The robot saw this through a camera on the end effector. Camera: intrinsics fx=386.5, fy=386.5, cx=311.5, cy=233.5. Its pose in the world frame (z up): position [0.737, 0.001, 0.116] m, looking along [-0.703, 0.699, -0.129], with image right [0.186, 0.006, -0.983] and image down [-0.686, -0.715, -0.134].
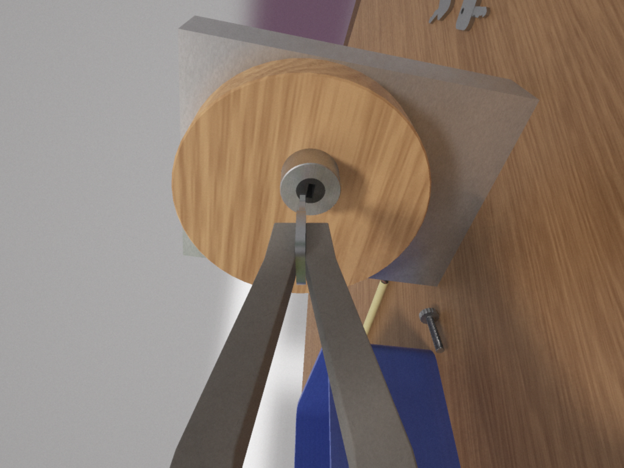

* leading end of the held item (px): (302, 195)
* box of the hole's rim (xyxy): [305, 183, 315, 198]
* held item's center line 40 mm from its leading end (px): (300, 268)
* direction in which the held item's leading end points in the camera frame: [0.00, -0.69, 0.72]
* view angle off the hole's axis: 31.8°
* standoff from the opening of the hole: 3.1 mm
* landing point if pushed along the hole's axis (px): (302, 191)
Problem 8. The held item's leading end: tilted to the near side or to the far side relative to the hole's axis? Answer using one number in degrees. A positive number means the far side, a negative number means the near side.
-5.5
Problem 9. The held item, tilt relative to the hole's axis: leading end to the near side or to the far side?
near side
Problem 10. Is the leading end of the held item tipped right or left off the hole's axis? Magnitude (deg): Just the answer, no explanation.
right, 1.1°
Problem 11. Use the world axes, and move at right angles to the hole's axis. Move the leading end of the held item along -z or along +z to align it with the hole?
-z
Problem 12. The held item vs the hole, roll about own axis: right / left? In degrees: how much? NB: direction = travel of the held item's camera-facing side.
left, 10.7°
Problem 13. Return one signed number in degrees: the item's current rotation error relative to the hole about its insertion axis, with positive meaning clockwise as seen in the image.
-10.7
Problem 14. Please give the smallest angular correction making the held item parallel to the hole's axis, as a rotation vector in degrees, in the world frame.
[0, 0, 6]
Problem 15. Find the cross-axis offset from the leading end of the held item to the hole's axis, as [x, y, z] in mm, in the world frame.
[0.8, 0.1, -3.2]
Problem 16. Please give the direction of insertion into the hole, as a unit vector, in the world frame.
[-0.13, 0.99, 0.00]
